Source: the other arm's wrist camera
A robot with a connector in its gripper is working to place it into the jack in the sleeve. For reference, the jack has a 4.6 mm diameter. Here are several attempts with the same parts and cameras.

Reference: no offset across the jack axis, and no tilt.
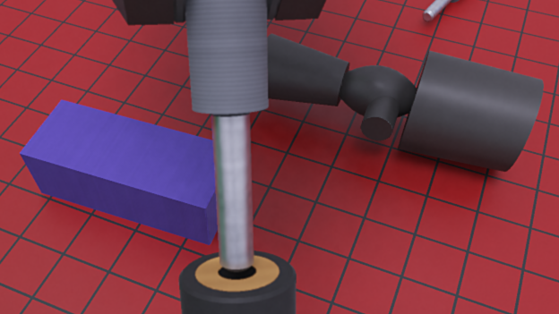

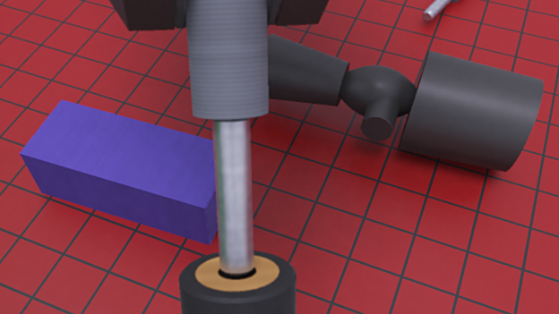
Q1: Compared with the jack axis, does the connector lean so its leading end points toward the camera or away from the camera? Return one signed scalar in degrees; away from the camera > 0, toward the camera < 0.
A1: 0
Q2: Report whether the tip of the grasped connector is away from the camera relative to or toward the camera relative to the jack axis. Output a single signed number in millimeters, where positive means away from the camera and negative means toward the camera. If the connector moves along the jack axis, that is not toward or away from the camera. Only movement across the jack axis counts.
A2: 0.0
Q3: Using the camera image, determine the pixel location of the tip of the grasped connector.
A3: (237, 270)
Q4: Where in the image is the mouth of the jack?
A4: (237, 271)
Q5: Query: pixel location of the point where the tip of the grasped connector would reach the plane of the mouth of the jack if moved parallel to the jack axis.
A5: (237, 271)
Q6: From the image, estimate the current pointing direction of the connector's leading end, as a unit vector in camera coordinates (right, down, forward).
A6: [0.03, 0.92, 0.40]

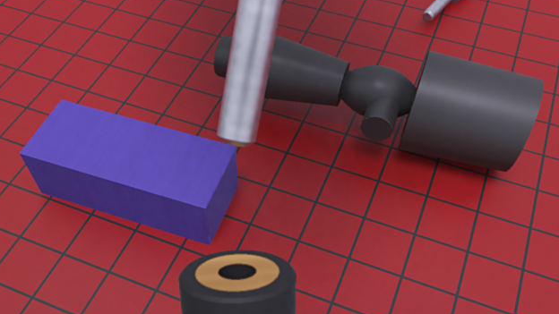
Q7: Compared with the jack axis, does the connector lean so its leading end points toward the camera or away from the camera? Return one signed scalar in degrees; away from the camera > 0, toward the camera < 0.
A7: -3
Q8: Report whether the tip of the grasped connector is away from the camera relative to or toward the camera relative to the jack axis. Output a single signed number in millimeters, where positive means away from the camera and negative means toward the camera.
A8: -2.4
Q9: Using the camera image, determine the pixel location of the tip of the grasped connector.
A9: (235, 143)
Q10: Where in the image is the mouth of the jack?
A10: (237, 271)
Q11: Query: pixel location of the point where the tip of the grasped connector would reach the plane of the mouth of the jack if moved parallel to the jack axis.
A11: (240, 280)
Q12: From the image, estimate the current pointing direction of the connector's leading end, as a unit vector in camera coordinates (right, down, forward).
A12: [-0.18, 0.93, 0.33]

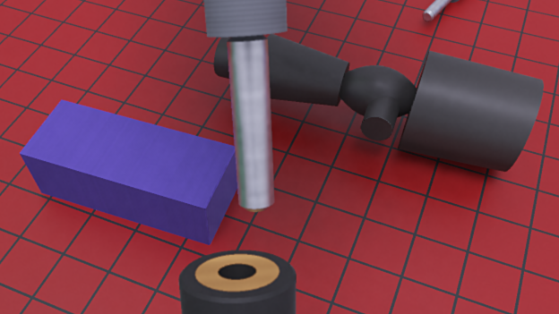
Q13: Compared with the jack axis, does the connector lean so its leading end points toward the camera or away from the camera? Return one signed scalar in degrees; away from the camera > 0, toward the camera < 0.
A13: +2
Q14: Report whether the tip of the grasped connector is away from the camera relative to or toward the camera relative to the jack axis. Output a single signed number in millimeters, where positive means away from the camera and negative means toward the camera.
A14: +0.5
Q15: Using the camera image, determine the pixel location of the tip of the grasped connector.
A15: (256, 207)
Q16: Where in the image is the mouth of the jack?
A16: (237, 271)
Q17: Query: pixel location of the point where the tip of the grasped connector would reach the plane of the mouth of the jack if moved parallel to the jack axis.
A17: (258, 269)
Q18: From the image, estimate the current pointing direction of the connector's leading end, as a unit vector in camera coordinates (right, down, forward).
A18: [0.06, 0.90, 0.43]

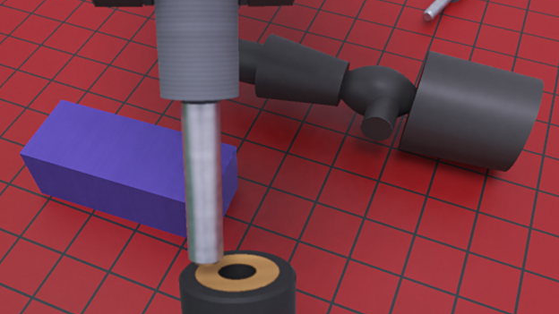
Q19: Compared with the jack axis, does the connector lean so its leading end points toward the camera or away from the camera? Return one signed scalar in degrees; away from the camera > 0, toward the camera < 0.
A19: -1
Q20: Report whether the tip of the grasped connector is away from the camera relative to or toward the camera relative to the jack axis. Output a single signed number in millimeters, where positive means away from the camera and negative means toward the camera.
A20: -1.2
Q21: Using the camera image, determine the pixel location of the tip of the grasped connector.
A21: (206, 261)
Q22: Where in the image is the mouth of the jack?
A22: (237, 271)
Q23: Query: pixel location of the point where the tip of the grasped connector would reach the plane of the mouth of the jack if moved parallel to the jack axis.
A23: (207, 277)
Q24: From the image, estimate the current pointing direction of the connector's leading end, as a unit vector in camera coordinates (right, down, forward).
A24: [0.01, 0.92, 0.39]
